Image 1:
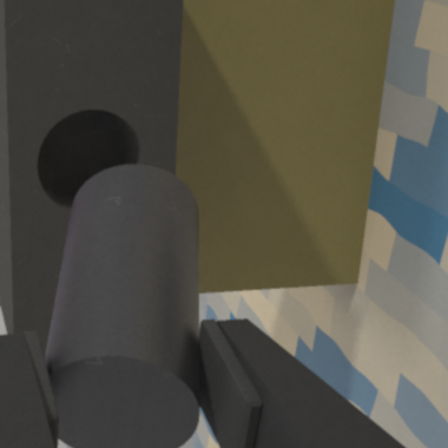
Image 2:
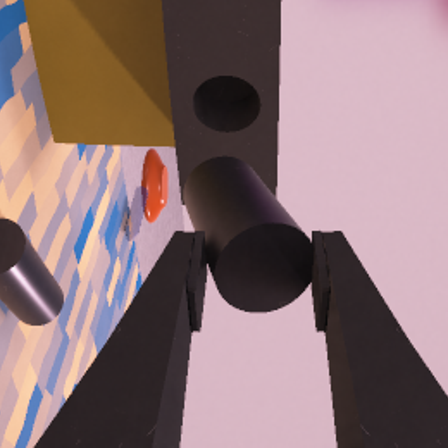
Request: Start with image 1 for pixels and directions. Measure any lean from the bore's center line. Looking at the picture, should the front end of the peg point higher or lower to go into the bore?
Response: lower

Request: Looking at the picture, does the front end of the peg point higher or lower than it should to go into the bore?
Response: higher

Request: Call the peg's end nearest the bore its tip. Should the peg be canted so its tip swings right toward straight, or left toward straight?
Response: Left

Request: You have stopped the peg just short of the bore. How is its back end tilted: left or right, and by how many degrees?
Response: Left, 14°

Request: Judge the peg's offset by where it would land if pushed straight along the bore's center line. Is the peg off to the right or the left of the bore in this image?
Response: The left

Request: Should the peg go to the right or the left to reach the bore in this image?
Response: The right

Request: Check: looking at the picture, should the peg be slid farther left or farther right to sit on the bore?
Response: Farther right
